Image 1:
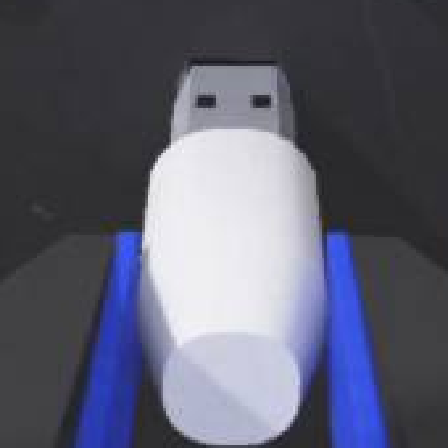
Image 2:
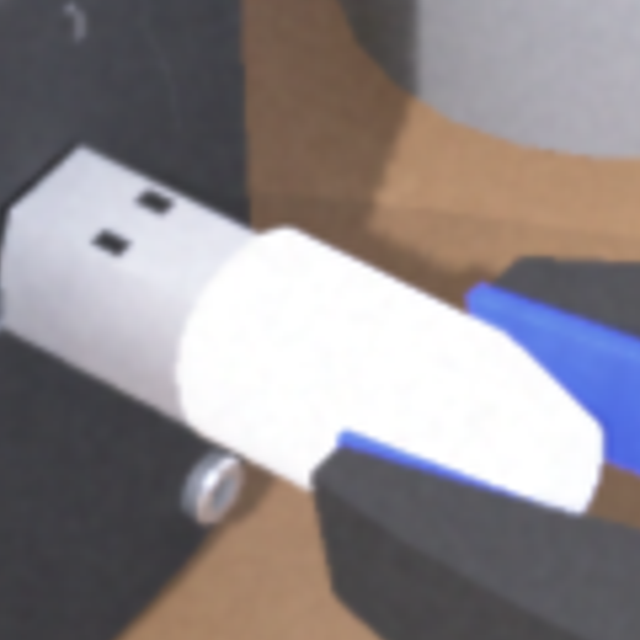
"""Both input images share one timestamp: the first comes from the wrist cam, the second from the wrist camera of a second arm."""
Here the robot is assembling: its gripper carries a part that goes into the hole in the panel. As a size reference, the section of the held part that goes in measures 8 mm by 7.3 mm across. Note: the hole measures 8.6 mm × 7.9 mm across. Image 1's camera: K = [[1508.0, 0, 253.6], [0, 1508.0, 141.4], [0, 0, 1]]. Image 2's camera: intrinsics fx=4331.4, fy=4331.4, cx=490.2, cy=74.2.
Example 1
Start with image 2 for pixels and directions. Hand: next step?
It's lined up and straight, so guide it straight in.
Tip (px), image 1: [233, 113]
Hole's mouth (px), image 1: [232, 113]
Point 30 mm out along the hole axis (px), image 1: [229, 375]
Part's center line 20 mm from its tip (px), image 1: [232, 270]
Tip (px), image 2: [47, 229]
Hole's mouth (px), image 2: [43, 229]
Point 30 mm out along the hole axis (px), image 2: [538, 482]
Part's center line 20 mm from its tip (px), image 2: [370, 394]
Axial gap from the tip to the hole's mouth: 0 mm
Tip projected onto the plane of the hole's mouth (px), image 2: [44, 227]
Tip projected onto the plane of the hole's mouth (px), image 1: [233, 112]
